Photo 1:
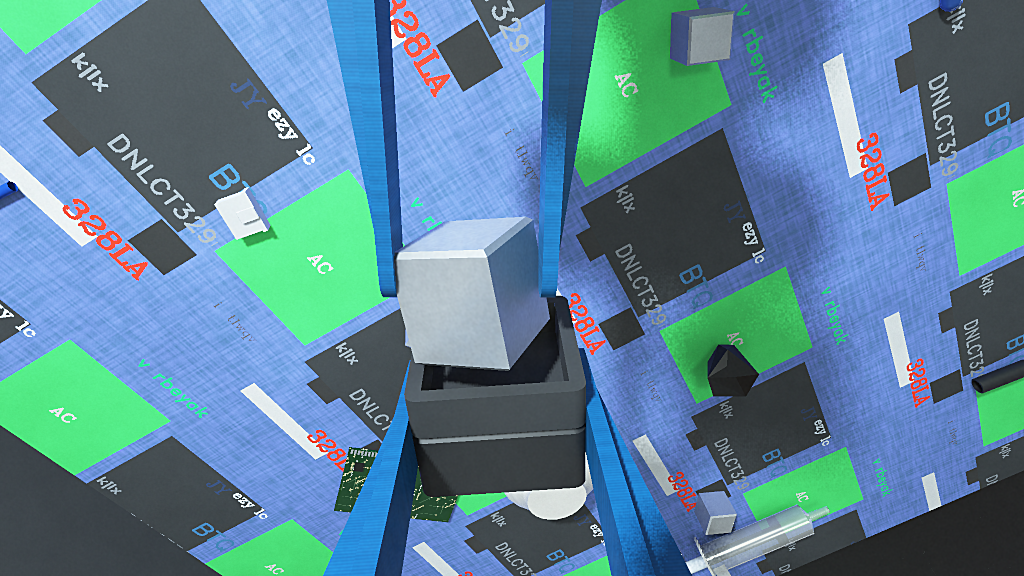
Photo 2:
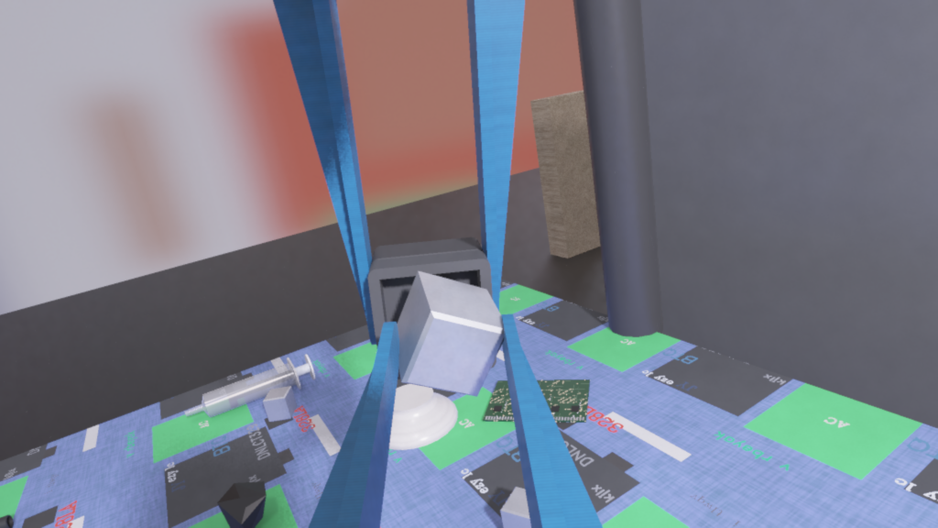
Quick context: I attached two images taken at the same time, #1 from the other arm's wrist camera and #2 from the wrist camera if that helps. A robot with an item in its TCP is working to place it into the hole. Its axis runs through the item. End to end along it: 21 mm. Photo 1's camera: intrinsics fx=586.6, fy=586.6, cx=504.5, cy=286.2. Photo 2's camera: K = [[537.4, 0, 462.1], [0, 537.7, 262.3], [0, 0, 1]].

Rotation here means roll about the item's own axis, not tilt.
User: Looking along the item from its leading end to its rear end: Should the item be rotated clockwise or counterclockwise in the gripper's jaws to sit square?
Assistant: Clockwise
